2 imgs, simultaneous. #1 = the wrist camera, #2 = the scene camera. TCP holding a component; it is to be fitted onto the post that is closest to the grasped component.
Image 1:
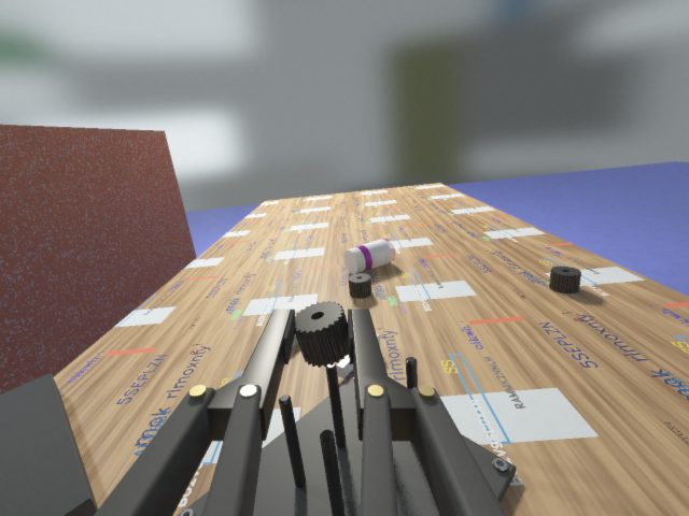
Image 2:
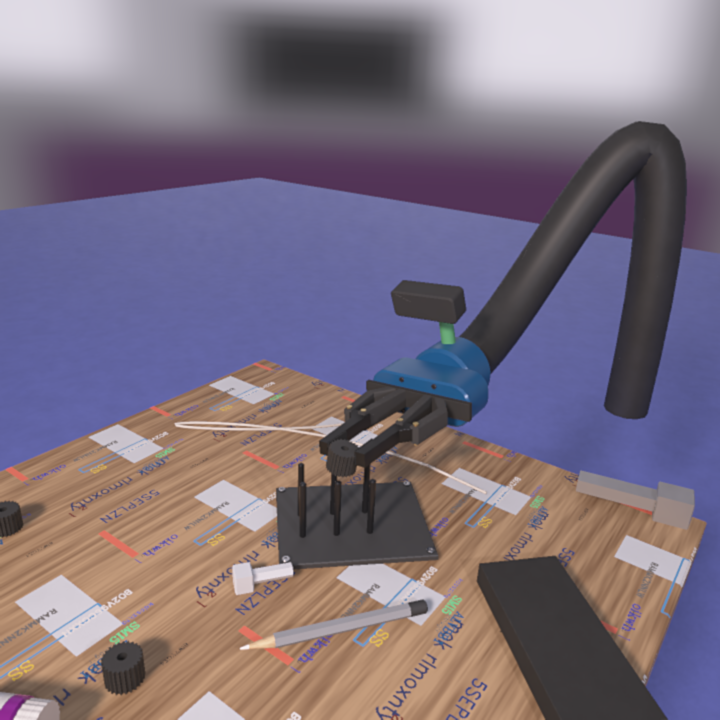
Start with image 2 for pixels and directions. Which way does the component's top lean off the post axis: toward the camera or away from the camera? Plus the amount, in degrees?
Toward, 3°
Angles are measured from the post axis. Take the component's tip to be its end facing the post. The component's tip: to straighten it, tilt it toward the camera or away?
Toward, by 3°.
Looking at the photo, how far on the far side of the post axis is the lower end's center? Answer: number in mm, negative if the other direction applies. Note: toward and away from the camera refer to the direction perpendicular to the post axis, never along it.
+2
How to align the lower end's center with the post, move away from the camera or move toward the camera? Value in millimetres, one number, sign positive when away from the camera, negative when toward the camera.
-2
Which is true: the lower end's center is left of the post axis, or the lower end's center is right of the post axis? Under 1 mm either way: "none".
Right
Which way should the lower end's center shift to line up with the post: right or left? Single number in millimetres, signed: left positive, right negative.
+2
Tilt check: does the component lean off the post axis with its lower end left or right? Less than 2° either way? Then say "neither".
Left
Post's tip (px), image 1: (330, 364)
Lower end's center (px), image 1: (328, 348)
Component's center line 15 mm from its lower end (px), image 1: (319, 322)
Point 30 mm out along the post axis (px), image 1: (323, 311)
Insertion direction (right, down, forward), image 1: [0.11, 0.95, 0.30]
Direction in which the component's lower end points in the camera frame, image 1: [0.25, 0.91, 0.33]
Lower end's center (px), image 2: (340, 467)
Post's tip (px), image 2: (338, 481)
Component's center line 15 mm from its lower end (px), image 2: (344, 452)
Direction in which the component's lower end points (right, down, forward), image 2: [-0.18, 0.88, 0.45]
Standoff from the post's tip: 11 mm
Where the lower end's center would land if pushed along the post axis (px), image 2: (340, 479)
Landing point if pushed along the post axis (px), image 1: (330, 368)
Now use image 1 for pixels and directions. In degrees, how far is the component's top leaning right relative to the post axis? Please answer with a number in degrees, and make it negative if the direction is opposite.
-9
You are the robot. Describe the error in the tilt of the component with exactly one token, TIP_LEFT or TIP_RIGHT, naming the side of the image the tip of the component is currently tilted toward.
TIP_RIGHT
